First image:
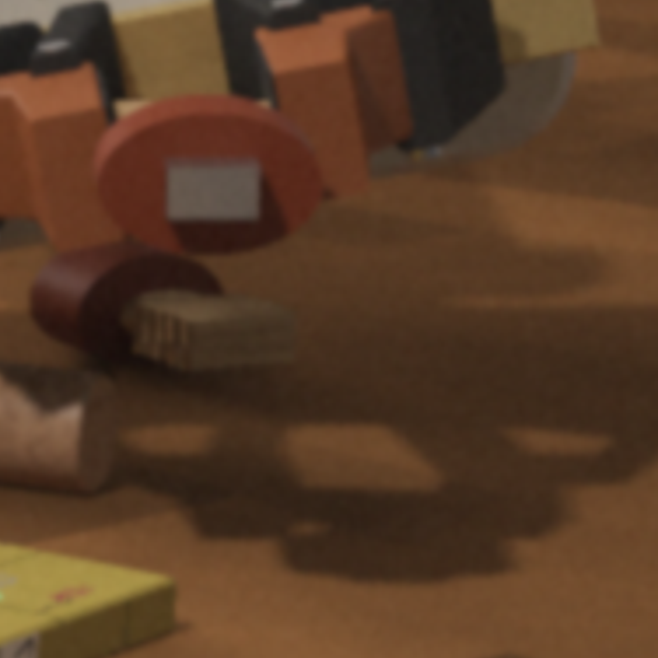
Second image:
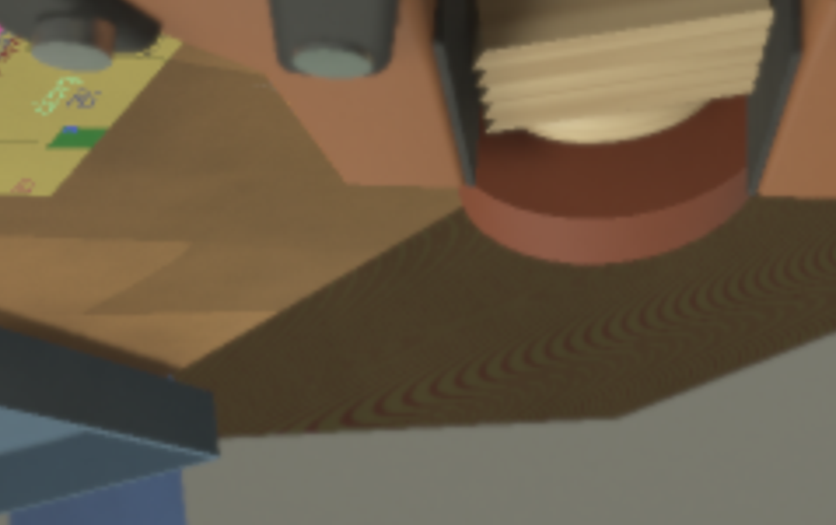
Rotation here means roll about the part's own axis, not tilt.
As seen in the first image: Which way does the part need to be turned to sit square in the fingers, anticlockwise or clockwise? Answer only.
Anticlockwise
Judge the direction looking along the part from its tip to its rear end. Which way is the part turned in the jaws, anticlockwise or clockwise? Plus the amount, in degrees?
Clockwise, 11°
